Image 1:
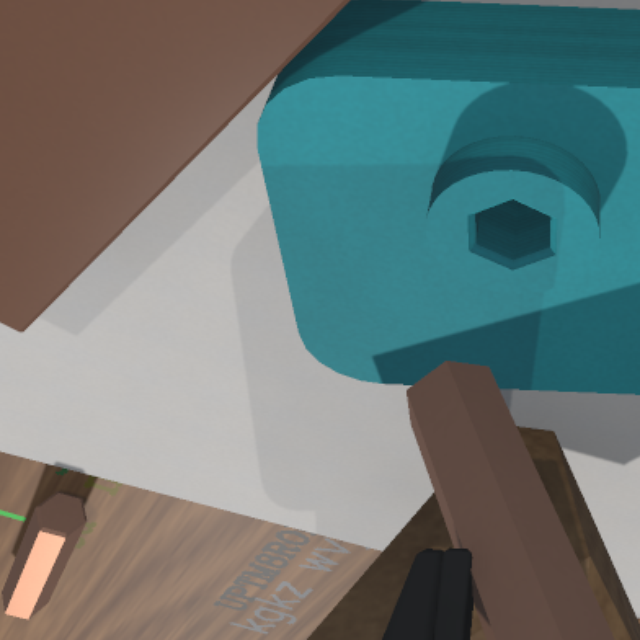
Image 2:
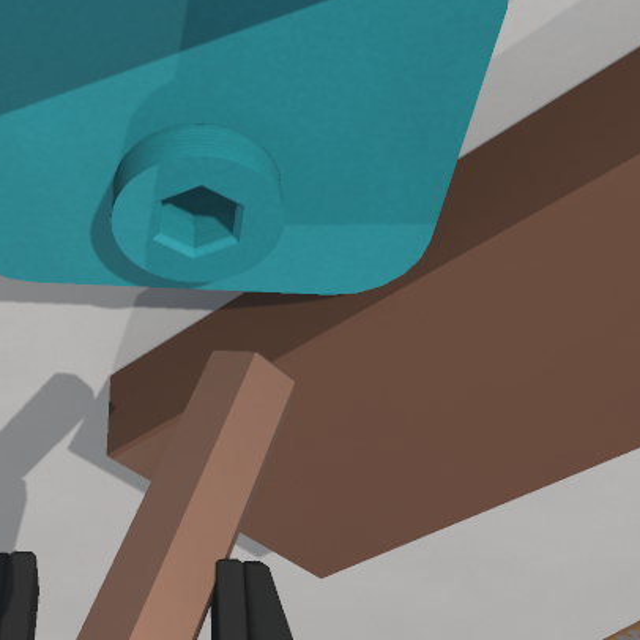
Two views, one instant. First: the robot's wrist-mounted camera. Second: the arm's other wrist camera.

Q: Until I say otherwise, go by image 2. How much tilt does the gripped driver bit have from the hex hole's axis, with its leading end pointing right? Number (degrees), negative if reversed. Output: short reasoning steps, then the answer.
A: Leading end at (253, 374)
20 mm back along its center line: (169, 567)
If it were straight, that would be at (270, 578)
The difference has a component of 101.0 px left
At about 12.44 px/mm, that's 101.0 / 12.44 = 8.1 mm
Its rear end leans asin(8.1 / 20) = 24° that way, so its leading end points right
=> 24
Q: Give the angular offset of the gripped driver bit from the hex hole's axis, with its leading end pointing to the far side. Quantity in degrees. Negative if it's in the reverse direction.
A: -4
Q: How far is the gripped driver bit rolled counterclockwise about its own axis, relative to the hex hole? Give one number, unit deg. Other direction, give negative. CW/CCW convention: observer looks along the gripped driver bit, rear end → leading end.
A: 1
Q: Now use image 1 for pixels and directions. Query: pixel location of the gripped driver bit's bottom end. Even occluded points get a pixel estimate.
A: (448, 391)
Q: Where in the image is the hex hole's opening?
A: (512, 235)
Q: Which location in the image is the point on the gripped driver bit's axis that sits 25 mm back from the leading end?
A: (541, 620)
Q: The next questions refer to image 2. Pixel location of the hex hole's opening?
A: (197, 223)
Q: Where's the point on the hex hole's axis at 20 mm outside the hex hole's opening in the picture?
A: (203, 368)
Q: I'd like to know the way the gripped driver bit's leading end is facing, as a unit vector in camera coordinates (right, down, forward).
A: [0.42, -0.67, 0.60]
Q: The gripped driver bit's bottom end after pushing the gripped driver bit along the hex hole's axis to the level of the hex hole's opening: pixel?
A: (240, 222)
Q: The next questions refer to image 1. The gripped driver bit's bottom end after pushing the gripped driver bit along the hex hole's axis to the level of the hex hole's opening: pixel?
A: (469, 235)
